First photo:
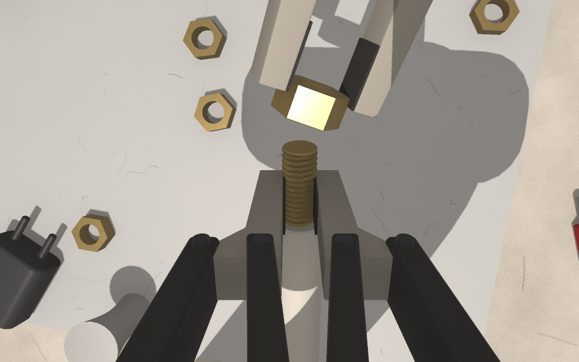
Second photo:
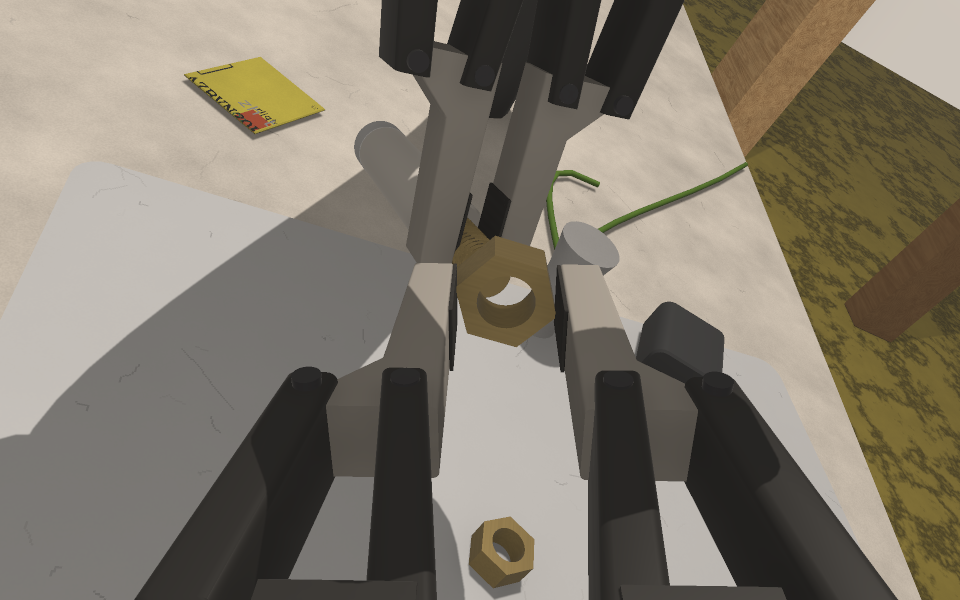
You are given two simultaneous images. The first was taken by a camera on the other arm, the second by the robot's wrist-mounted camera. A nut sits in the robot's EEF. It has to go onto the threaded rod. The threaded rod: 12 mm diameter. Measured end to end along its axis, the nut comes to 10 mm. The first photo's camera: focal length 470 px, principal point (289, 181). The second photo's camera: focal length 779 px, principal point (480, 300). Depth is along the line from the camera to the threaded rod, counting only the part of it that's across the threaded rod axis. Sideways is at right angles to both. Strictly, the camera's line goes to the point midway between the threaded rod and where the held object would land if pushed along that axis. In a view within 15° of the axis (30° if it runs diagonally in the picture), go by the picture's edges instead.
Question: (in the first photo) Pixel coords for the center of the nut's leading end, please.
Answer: (304, 117)
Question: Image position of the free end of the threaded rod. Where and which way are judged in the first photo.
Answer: (299, 146)
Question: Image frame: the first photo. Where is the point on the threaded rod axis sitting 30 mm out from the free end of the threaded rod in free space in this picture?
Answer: (300, 53)
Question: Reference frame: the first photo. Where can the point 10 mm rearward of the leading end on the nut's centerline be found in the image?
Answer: (316, 86)
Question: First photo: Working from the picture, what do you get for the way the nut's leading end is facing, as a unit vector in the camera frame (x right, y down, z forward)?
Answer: [-0.33, 0.88, 0.34]
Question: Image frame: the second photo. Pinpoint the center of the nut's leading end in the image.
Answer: (505, 280)
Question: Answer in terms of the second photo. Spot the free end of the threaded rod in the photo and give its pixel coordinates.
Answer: (488, 276)
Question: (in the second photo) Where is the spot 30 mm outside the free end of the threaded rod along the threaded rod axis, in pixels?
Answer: (539, 336)
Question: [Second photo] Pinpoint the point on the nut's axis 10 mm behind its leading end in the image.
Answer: (506, 302)
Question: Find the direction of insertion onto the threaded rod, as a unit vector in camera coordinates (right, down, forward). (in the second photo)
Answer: [-0.33, -0.43, 0.84]
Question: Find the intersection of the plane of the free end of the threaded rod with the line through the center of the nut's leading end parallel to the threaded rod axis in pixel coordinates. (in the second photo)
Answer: (487, 260)
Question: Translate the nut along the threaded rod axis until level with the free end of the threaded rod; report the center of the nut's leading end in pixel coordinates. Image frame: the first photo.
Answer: (304, 151)
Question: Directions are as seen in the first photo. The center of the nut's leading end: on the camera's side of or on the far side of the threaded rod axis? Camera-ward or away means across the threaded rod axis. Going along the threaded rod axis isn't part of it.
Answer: camera's side
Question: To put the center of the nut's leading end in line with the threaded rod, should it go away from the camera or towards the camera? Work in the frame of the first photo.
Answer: away
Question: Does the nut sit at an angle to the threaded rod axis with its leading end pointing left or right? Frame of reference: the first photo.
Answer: left
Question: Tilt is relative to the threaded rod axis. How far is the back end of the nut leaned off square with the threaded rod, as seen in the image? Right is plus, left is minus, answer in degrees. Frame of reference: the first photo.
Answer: 19.2°
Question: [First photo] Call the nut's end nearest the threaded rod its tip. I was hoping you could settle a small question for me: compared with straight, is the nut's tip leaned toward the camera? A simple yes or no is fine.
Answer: Yes
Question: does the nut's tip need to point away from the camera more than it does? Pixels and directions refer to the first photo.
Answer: yes
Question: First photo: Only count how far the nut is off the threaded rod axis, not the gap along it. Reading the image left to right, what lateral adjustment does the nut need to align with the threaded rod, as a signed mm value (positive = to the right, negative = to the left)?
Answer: -1.4 mm
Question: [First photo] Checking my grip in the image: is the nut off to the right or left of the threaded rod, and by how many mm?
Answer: Right, 1.4 mm
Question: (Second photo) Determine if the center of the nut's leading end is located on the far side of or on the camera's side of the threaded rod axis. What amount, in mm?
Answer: 3.4 mm to the camera's side
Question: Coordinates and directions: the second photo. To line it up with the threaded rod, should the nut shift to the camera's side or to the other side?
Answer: the other side
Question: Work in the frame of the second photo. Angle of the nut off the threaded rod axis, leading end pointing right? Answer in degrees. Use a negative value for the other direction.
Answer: 16.7
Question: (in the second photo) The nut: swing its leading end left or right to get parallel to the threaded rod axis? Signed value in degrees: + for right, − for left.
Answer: -16.7
